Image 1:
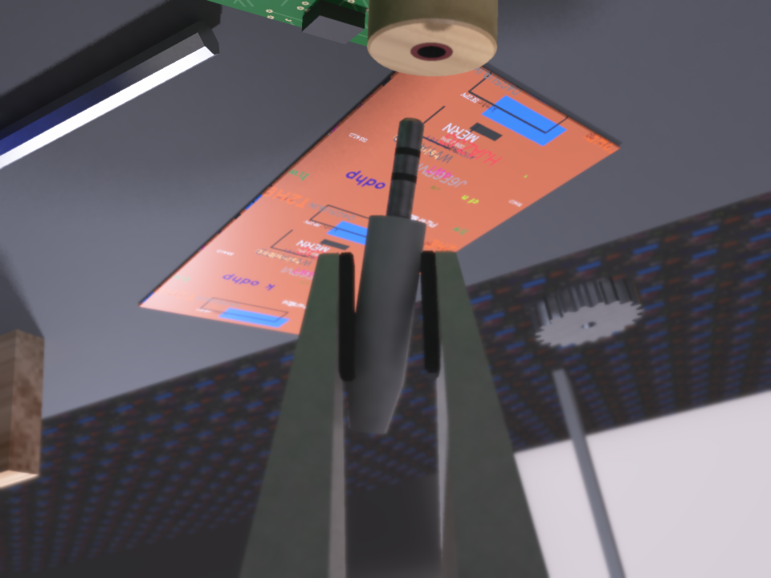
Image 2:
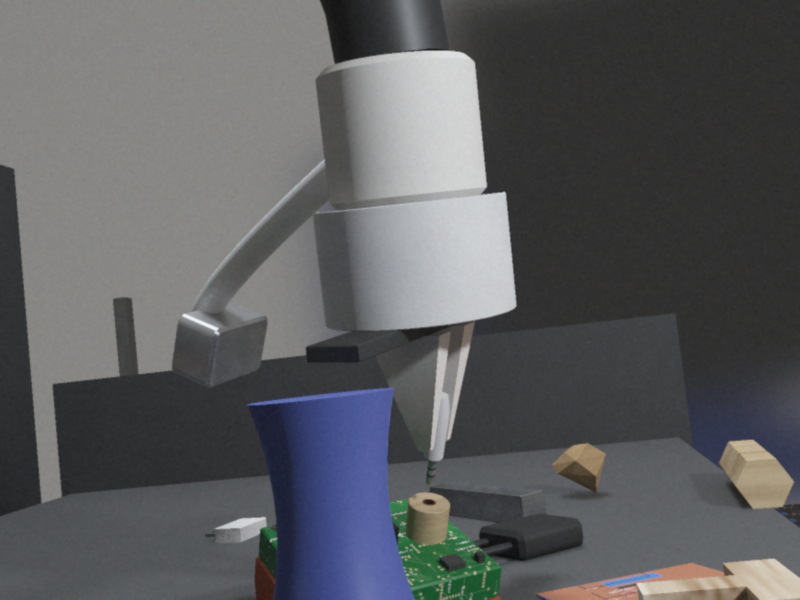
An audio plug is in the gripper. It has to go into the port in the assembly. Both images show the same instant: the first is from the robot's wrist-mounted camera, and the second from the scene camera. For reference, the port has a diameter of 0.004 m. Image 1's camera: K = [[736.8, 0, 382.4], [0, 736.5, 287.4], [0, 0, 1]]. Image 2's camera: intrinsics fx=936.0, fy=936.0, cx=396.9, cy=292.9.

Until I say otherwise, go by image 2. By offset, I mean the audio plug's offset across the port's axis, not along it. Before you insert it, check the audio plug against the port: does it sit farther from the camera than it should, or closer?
Closer
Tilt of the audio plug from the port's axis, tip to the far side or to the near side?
far side
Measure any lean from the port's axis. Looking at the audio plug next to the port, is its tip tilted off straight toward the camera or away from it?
Its tip is tilted off away from the camera.
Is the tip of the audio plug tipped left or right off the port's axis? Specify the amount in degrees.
left, 2°
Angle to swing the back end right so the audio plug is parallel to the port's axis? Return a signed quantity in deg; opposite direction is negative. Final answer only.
-2
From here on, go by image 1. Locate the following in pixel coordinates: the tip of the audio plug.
x=412, y=120
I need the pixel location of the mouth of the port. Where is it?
x=431, y=51
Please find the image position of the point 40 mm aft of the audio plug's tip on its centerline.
x=370, y=408
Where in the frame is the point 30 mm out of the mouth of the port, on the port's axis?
x=424, y=266
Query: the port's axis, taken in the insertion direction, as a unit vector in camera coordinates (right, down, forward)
[0.04, -0.99, 0.11]
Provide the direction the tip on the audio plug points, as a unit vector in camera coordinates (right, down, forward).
[0.14, -0.99, 0.03]
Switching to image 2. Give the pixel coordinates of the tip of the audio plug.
x=429, y=483
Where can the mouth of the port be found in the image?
x=429, y=502
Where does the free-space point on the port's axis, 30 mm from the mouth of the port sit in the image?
x=436, y=437
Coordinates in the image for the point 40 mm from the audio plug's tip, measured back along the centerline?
x=441, y=401
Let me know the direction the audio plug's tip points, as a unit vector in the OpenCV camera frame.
[-0.11, 0.91, 0.39]
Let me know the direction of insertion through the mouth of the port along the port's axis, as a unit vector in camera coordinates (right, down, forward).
[-0.09, 0.96, 0.27]
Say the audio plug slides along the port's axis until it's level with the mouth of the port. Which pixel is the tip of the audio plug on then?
x=427, y=504
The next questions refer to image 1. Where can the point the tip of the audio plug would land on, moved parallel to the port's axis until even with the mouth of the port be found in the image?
x=414, y=52
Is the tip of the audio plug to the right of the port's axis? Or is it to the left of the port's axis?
left
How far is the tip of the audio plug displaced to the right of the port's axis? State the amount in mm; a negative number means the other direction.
-2
